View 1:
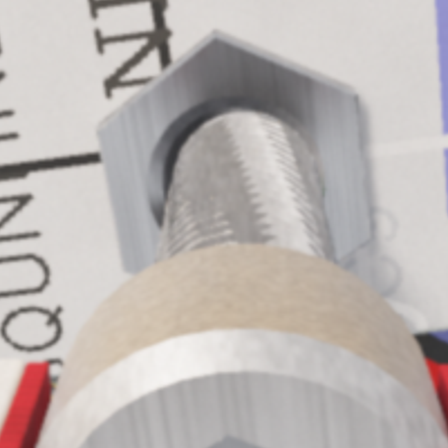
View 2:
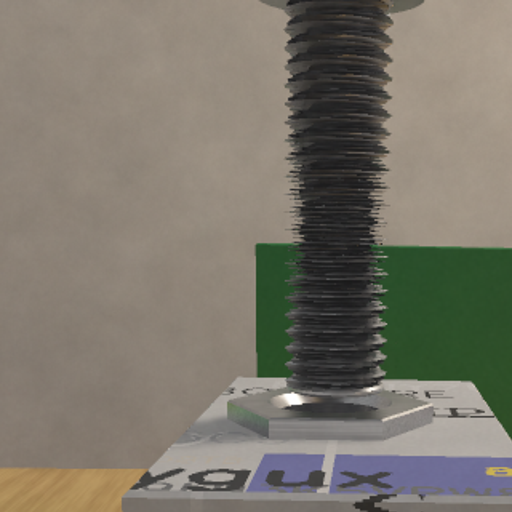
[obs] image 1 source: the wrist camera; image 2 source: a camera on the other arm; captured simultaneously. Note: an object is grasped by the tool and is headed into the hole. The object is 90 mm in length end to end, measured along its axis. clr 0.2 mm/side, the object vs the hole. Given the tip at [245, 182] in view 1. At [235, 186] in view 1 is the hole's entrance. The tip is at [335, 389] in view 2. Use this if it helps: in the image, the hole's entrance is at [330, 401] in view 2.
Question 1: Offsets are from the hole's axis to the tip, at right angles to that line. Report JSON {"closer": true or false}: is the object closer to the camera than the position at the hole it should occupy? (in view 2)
{"closer": true}
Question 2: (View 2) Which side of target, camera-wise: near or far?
Near.
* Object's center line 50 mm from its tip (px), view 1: [244, 325]
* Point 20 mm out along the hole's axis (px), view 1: [233, 232]
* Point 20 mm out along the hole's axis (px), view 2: [331, 299]
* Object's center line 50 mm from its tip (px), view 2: [338, 121]
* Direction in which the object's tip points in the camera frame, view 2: [-0.02, 0.98, 0.21]
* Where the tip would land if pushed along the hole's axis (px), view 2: [335, 402]
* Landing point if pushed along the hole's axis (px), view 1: [245, 177]
